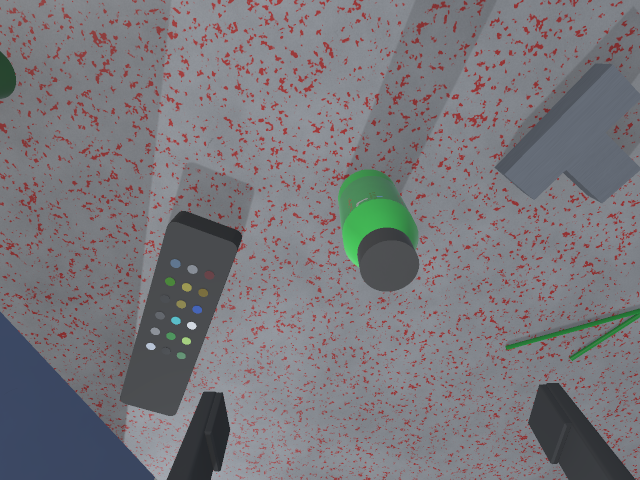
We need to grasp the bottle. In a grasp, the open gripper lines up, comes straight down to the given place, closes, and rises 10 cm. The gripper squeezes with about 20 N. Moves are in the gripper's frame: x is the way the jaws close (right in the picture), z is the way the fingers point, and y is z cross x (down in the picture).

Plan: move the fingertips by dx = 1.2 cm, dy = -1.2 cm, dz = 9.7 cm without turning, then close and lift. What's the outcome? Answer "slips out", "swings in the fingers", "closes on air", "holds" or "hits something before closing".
holds
